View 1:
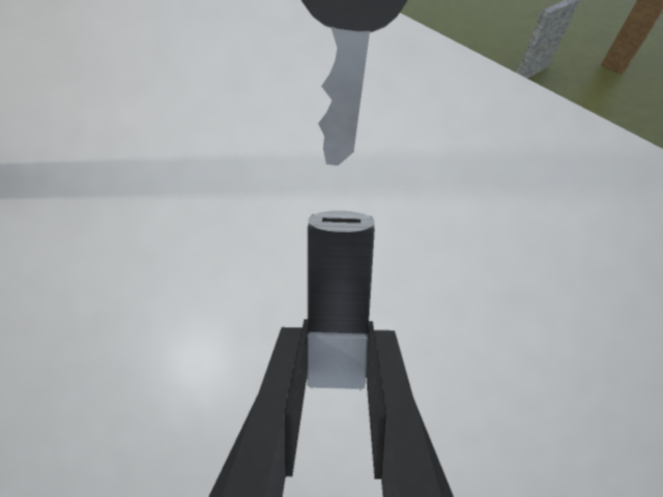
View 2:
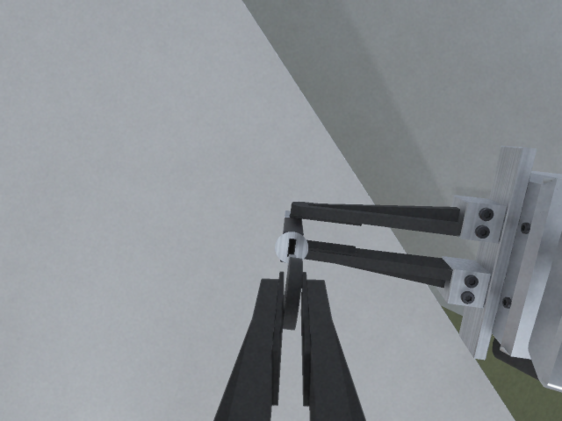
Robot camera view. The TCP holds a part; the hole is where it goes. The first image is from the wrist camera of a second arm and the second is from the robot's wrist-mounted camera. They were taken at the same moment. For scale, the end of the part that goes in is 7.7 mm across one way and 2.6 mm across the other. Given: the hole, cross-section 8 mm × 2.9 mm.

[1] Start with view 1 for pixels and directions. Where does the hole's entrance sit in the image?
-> (341, 220)
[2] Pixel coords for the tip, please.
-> (332, 163)
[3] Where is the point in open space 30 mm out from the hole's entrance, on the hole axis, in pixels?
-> (346, 62)
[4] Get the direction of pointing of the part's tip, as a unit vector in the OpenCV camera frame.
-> [-0.13, 0.92, 0.38]
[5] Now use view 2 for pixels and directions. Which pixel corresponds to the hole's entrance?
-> (291, 247)
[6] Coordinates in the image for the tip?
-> (291, 262)
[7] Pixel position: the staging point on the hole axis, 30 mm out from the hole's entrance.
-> (291, 276)
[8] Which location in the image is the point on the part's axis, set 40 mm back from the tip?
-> (292, 300)
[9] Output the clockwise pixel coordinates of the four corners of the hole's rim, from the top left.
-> (289, 238), (296, 238), (294, 257), (287, 256)
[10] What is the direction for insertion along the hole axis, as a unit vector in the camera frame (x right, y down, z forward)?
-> [0.00, -0.22, 0.98]
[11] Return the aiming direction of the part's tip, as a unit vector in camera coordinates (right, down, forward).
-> [-0.01, -0.13, 0.99]
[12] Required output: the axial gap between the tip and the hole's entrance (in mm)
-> 12 mm
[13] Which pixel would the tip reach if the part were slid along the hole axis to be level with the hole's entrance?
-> (291, 252)
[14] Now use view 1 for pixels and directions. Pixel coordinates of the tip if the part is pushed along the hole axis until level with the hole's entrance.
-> (331, 220)
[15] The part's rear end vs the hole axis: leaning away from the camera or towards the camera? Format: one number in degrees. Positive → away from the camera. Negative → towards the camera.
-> 0
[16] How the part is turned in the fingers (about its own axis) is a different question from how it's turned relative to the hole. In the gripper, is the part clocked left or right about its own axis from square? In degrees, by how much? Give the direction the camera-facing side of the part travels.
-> Left, 6°
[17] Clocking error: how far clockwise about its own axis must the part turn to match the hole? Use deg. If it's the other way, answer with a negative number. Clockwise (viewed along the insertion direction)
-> -1
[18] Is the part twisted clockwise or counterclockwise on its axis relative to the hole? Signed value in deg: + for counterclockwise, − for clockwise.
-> -1
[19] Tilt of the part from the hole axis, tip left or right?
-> Left
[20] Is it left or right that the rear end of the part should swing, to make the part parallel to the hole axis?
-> Left
